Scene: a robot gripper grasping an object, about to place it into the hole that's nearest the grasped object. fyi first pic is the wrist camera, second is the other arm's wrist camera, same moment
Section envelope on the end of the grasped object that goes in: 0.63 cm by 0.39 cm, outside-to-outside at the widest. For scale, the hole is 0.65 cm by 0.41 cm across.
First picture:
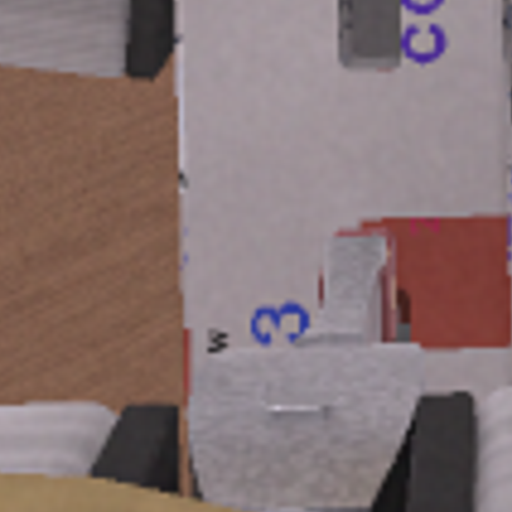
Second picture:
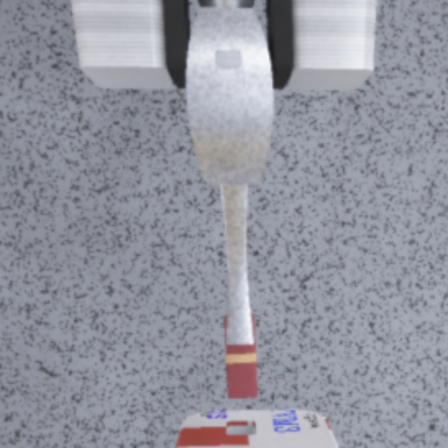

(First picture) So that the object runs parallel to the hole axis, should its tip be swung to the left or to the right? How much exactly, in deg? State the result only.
right, 2 deg
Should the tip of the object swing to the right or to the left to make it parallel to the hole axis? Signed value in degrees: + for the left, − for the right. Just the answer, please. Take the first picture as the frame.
-2
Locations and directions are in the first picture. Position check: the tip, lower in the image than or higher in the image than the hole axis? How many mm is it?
higher, 5.2 mm
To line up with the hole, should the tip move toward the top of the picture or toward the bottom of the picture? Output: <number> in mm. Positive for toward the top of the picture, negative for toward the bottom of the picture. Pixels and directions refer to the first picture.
-5.2
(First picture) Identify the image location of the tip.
(365, 279)
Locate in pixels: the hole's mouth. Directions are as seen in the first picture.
(379, 339)
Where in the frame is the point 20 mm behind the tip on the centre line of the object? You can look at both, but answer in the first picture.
(342, 379)
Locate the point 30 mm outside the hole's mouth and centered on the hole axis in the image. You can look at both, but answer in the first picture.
(321, 489)
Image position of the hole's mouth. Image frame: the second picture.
(241, 427)
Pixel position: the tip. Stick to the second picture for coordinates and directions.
(242, 393)
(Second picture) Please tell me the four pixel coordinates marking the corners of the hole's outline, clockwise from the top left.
(226, 421), (255, 420), (256, 434), (226, 435)
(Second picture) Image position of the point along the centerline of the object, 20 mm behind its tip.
(236, 241)
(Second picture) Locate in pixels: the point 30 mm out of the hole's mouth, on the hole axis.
(241, 212)
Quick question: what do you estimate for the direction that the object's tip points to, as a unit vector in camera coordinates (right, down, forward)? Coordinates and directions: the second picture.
[0.02, 0.99, 0.12]
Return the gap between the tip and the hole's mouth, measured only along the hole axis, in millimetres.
6.3 mm
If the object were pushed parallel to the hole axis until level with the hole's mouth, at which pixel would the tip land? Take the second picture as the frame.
(242, 439)
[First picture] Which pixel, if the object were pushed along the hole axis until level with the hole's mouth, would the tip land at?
(375, 257)
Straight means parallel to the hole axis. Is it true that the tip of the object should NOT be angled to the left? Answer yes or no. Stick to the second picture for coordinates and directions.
no
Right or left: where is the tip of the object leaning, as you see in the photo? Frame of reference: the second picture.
right
